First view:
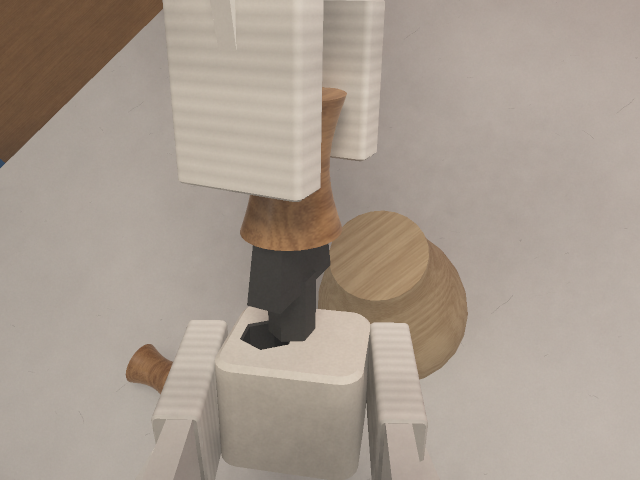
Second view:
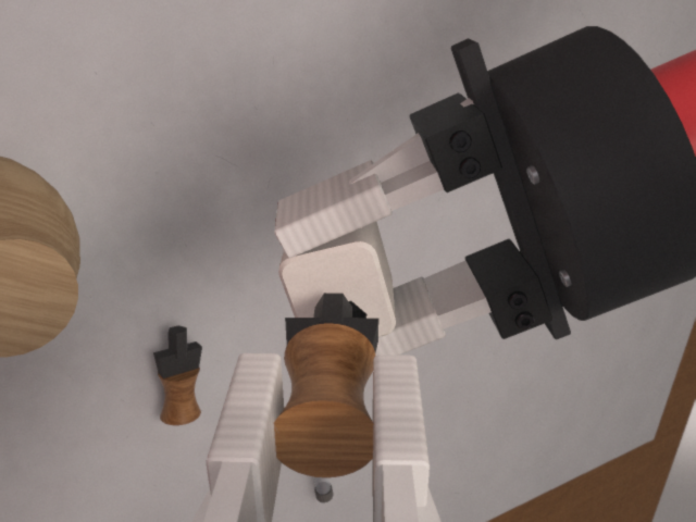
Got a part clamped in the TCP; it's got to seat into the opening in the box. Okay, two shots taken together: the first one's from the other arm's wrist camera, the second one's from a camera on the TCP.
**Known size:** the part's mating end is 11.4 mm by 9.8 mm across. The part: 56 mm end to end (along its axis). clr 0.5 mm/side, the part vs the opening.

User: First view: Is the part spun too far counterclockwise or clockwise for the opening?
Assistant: Clockwise
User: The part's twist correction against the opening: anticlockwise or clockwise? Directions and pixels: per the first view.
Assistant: The twist correction is anticlockwise.
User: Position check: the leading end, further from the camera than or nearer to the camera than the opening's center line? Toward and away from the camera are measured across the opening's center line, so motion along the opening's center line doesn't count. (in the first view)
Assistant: Further
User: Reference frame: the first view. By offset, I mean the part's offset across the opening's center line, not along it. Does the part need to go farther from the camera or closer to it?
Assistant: Closer to the camera, by 0.8 mm.
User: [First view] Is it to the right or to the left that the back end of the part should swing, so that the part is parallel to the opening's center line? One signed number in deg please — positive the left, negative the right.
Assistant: 0
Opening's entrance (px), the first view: (267, 333)
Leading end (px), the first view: (292, 330)
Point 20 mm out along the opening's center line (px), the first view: (266, 258)
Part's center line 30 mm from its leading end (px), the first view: (291, 214)
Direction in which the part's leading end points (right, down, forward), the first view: [-0.02, 0.92, 0.40]
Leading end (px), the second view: (333, 306)
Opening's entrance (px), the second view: (345, 319)
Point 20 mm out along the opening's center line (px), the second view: (343, 358)
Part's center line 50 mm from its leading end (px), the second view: (325, 420)
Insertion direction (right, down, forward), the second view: [0.03, -0.46, 0.89]
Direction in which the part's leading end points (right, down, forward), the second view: [0.02, -0.46, 0.89]
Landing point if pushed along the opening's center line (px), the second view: (333, 305)
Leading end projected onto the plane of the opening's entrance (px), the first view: (292, 331)
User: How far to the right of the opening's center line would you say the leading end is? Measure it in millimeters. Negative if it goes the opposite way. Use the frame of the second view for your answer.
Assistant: -3.9
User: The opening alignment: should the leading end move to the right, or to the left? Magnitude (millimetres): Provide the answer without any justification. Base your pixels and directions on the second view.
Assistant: Right, 3.9 mm
